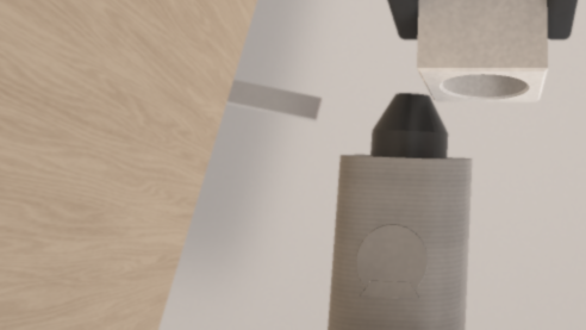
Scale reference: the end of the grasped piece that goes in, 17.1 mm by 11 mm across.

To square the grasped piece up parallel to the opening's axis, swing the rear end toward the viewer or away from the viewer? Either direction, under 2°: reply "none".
Toward
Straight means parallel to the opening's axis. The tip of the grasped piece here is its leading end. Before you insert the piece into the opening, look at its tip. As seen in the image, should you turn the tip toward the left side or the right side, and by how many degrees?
The left side, 1.5 degrees
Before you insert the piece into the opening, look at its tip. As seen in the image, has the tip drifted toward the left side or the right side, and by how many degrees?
The right side, 1.5 degrees
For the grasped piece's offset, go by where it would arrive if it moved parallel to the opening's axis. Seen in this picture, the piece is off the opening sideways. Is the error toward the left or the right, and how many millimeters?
Toward the left, 10.5 mm
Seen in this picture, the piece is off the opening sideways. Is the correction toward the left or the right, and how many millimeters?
Toward the right, 10.5 mm
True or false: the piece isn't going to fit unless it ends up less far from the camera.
True
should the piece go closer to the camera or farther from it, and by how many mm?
closer to the camera, 3.5 mm
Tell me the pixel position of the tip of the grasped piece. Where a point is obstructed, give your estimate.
(412, 95)
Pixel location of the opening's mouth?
(484, 88)
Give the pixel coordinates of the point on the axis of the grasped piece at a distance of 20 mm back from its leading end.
(405, 233)
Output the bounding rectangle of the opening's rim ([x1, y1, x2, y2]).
[442, 74, 526, 99]
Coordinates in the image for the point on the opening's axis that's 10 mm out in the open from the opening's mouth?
(484, 157)
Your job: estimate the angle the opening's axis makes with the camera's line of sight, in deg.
78.9°
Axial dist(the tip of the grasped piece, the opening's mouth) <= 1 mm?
Yes
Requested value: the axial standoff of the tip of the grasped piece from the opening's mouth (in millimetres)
0.5 mm
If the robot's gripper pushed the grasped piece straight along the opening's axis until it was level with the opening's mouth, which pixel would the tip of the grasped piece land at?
(413, 91)
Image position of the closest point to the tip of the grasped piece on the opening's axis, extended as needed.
(484, 91)
